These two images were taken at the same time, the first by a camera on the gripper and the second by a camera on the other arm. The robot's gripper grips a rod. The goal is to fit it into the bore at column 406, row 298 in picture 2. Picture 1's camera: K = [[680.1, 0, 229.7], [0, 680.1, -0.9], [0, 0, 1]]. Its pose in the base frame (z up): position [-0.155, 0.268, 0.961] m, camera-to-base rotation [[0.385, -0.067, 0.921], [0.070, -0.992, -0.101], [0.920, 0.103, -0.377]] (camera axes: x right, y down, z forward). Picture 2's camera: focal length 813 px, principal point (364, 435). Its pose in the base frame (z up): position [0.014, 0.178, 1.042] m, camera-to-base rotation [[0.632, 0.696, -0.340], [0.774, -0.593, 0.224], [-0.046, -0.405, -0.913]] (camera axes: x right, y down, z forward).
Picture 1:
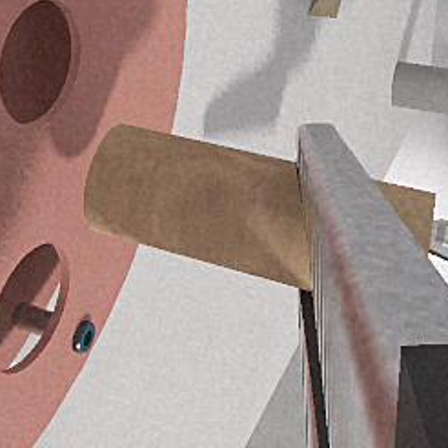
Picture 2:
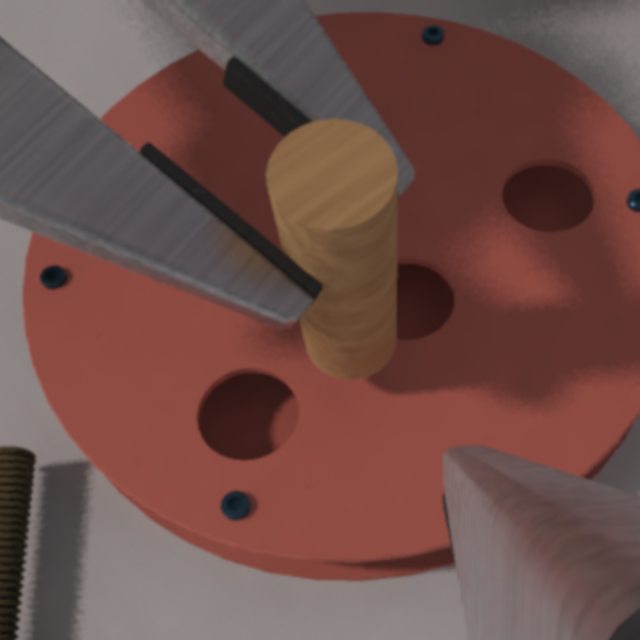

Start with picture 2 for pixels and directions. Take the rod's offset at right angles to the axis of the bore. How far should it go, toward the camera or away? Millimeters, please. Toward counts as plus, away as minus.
-16.0 mm

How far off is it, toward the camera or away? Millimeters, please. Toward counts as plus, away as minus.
+16.0 mm

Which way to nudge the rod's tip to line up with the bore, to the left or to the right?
right

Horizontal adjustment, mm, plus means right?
12.1 mm

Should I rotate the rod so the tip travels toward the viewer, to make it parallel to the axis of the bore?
yes

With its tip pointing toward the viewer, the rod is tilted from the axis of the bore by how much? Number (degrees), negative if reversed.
-5
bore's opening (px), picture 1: (43, 62)
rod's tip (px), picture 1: (111, 176)
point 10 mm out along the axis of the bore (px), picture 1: (93, 70)
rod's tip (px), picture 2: (350, 337)
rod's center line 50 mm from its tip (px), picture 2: (333, 185)
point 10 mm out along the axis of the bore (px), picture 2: (406, 271)
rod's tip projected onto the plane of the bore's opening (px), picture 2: (353, 364)
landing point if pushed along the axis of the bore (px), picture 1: (58, 164)

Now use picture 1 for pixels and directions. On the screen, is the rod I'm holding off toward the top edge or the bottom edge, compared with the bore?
bottom
